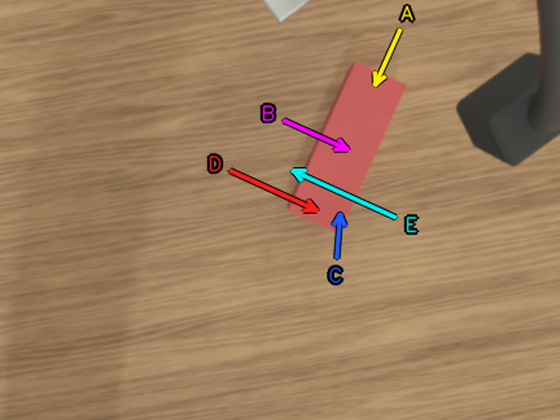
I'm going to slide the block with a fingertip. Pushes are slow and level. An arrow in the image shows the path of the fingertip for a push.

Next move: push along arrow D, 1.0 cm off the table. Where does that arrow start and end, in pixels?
From (230, 170) to (316, 209)

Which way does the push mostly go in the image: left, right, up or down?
right

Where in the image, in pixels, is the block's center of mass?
(344, 147)

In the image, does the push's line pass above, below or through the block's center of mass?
Below it

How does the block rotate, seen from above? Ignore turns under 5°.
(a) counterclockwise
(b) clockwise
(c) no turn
a
